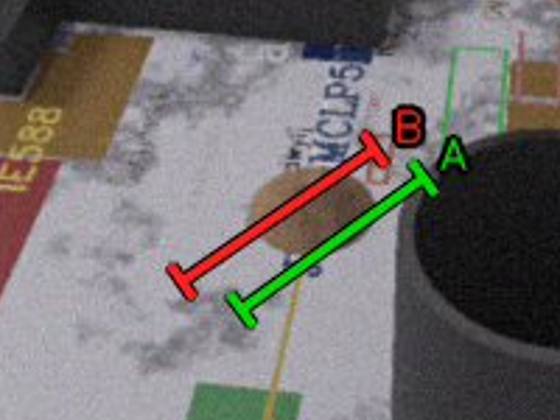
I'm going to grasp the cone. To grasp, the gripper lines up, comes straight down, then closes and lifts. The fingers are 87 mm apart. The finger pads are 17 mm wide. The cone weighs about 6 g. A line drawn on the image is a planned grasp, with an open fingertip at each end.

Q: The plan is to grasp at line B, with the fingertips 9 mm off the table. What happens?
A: It slips out of the fingers as they lift.
